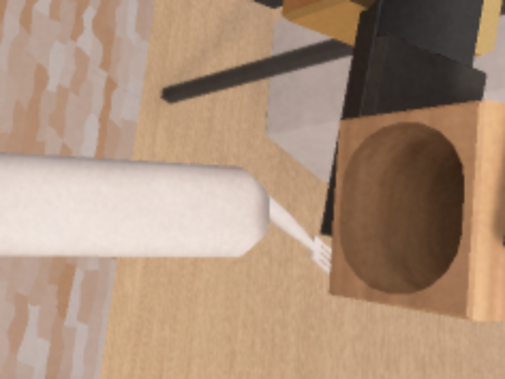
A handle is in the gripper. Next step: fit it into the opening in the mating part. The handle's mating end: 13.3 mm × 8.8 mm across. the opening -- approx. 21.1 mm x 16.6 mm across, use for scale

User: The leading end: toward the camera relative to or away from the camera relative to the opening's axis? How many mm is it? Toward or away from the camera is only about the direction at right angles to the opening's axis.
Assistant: away, 18.9 mm

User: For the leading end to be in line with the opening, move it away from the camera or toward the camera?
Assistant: toward

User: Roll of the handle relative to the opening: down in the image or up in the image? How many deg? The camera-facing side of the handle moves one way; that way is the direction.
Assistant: 0°

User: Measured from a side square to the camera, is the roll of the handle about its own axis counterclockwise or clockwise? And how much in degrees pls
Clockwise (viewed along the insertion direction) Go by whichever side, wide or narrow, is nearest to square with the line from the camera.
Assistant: 0°

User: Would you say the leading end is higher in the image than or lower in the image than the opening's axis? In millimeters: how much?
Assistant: lower, 2.4 mm

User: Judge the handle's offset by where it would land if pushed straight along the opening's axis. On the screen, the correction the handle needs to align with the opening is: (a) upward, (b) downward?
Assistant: (a) upward

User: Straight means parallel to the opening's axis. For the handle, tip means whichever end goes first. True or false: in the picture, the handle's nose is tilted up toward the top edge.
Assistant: True

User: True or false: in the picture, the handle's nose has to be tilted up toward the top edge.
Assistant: False

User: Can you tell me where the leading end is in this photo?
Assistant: (256, 212)

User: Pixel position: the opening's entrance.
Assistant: (395, 207)

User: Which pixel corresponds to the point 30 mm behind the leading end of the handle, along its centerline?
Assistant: (71, 206)

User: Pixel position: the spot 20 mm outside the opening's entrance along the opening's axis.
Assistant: (261, 194)

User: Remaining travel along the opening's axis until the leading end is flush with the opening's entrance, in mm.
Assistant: 4.5 mm

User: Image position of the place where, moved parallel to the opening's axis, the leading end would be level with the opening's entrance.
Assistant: (281, 214)
